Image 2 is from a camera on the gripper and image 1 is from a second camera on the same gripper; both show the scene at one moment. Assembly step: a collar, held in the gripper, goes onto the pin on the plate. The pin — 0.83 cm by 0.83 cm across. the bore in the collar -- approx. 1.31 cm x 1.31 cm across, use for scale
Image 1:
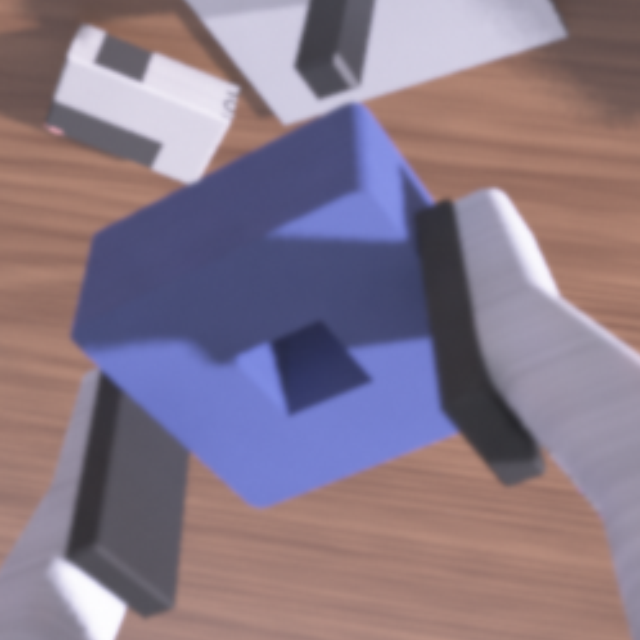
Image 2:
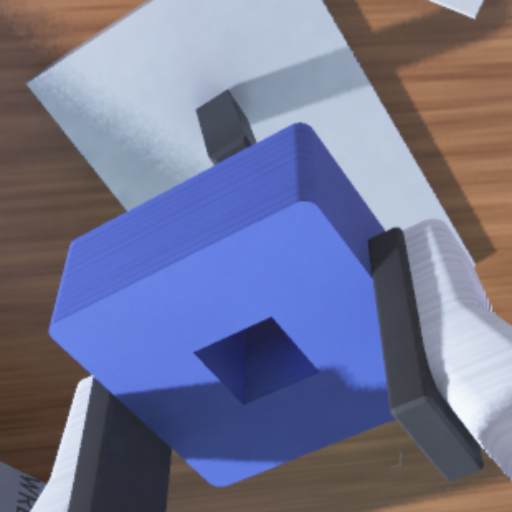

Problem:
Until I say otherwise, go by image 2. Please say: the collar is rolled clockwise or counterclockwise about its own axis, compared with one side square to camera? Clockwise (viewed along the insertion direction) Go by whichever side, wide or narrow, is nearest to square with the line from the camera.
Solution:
Counterclockwise
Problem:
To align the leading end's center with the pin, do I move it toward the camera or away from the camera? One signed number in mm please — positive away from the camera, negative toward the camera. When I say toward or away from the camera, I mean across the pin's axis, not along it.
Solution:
-0.9
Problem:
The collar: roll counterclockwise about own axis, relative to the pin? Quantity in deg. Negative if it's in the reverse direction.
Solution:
2.1
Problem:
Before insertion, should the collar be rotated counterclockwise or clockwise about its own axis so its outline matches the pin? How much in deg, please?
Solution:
Clockwise, 2.1°
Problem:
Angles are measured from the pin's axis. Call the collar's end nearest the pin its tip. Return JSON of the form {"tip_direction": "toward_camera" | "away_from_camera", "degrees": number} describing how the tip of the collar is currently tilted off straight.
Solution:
{"tip_direction": "toward_camera", "degrees": 8.3}
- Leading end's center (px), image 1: [302, 271]
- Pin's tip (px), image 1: [326, 81]
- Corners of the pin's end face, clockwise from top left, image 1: [300, 73], [333, 62], [352, 88], [319, 99]
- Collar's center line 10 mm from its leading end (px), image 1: [303, 322]
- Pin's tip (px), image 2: [238, 163]
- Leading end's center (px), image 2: [257, 276]
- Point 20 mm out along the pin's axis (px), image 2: [253, 209]
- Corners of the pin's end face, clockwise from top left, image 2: [215, 159], [243, 142], [260, 167], [233, 184]
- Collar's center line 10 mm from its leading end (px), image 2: [257, 321]
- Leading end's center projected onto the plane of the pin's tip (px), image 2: [226, 171]
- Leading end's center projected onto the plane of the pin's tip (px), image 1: [340, 76]
